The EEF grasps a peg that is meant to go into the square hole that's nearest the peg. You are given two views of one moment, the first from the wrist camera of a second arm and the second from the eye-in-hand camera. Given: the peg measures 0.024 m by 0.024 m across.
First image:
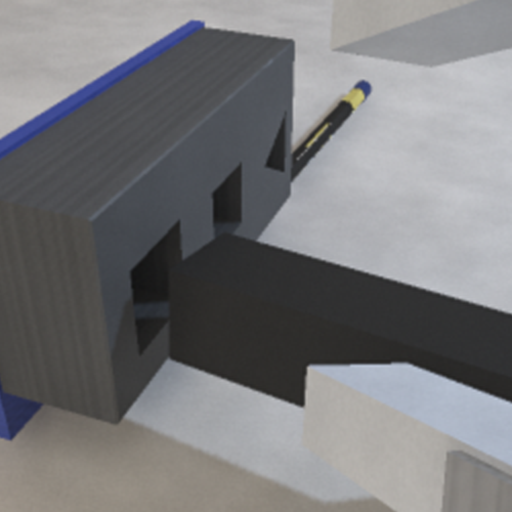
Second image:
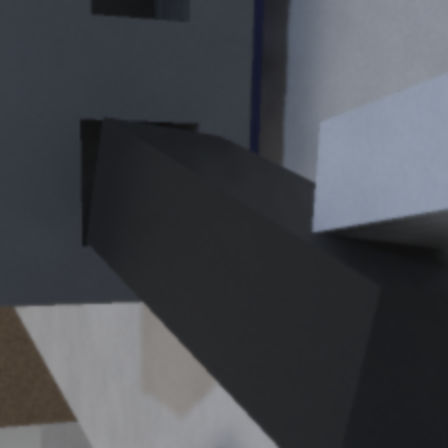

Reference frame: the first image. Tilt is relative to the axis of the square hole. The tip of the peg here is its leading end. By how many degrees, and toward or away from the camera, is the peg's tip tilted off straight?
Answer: 6 degrees, away from the camera.
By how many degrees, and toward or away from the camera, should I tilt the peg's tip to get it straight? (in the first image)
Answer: 6 degrees, toward the camera.
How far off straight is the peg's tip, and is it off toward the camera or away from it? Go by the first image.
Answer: 6°, away from the camera
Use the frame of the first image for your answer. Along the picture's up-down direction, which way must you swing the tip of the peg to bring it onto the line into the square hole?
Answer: Downward
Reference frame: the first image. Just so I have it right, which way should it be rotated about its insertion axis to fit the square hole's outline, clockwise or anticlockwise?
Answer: Anticlockwise
